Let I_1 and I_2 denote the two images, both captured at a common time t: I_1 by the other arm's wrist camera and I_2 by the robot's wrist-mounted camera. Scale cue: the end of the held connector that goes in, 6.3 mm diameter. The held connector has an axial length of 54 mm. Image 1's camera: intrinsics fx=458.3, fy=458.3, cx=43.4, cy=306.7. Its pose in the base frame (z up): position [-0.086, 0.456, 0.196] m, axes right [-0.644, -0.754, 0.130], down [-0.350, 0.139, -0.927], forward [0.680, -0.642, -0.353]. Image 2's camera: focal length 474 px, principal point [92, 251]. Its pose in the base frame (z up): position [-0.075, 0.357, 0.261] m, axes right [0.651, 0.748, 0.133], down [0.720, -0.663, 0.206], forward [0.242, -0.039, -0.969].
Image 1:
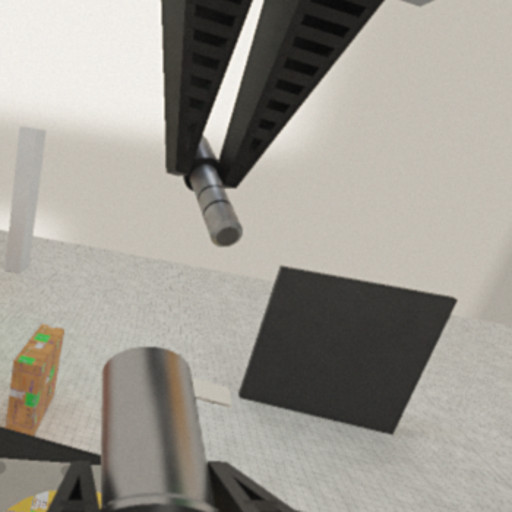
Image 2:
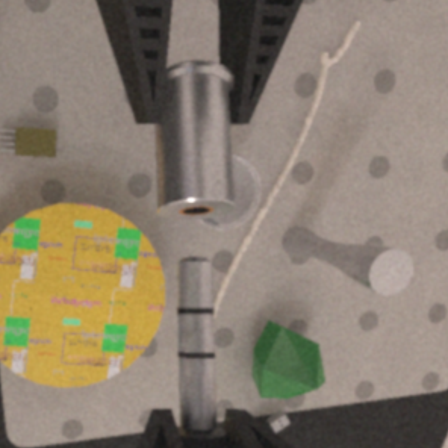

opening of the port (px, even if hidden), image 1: [145, 374]
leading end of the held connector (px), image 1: [227, 236]
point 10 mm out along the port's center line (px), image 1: [142, 341]
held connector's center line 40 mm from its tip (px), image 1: [196, 159]
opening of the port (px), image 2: [196, 210]
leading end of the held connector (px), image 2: [194, 258]
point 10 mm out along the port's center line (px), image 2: [198, 251]
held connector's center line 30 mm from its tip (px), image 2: [198, 431]
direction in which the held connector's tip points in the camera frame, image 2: [0.00, -0.99, 0.13]
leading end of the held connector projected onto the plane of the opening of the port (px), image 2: [189, 171]
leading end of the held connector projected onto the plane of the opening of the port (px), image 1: [245, 288]

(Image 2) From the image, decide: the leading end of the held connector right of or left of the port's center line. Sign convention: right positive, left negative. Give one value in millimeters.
-0.9

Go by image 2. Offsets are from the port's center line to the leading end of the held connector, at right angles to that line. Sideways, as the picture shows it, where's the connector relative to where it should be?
Too far left

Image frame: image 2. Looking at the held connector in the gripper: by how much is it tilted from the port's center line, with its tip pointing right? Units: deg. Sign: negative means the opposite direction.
1.5

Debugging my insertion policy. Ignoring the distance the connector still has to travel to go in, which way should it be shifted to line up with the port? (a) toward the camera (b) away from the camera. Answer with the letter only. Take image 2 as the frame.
b

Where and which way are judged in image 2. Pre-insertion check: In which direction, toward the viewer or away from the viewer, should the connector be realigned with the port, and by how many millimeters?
Away from the viewer, 28.9 mm

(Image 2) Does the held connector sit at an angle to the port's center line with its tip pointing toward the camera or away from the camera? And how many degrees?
toward, 2.6°
